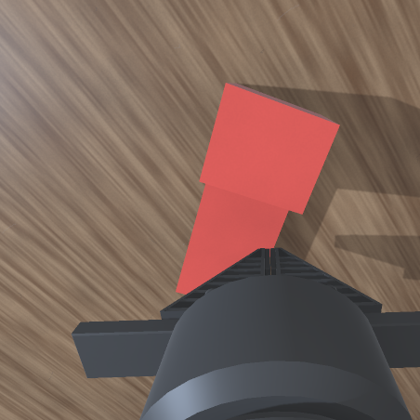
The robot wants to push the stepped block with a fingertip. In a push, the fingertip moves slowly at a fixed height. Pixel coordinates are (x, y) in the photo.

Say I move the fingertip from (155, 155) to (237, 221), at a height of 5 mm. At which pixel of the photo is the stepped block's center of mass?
(251, 187)

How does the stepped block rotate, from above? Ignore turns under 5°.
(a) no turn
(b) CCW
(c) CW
b
